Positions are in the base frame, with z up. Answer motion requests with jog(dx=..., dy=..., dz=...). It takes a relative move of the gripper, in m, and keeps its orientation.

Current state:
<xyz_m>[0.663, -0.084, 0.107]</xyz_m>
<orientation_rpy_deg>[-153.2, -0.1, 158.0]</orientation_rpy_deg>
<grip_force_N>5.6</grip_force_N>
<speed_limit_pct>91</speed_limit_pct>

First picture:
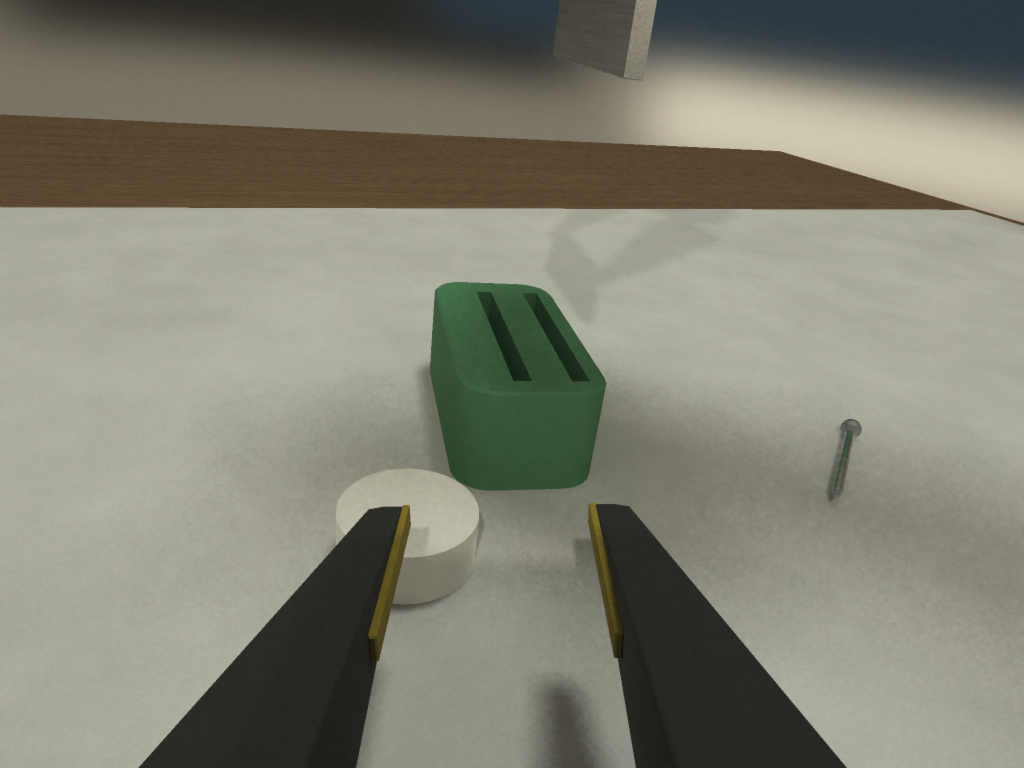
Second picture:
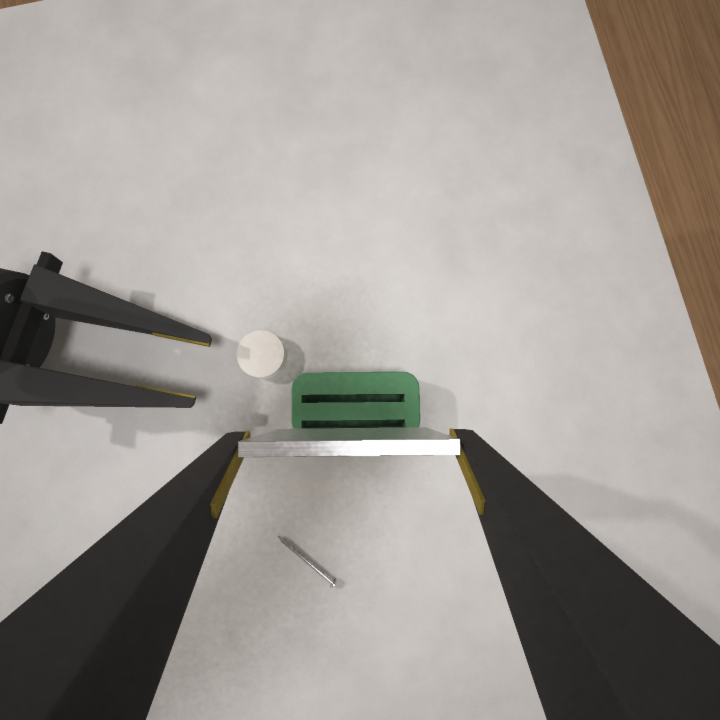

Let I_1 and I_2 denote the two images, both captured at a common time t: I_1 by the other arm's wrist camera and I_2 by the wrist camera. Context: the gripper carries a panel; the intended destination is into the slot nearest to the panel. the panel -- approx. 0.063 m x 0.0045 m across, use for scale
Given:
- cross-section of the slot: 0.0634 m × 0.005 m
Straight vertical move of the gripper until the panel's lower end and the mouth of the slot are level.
jog(dx=0.000, dy=0.000, dz=-0.074)
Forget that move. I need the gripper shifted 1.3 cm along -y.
jog(dx=0.000, dy=-0.013, dz=0.000)
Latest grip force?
5.6 N
